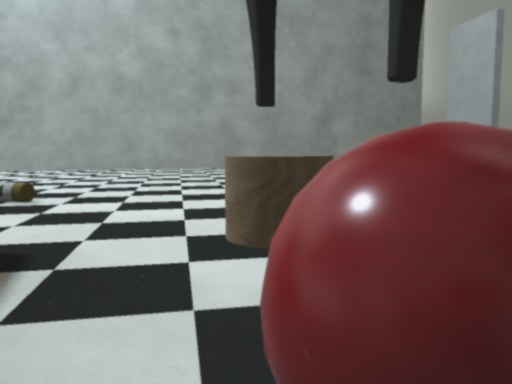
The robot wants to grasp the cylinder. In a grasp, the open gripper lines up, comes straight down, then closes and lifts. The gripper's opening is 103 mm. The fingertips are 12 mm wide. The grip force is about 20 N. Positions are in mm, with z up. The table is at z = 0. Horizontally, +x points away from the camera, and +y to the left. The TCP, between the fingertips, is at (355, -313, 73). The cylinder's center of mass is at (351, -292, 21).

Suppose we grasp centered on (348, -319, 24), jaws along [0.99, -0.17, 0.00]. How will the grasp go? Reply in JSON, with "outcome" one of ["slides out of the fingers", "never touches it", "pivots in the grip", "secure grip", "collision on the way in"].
{"outcome": "slides out of the fingers"}
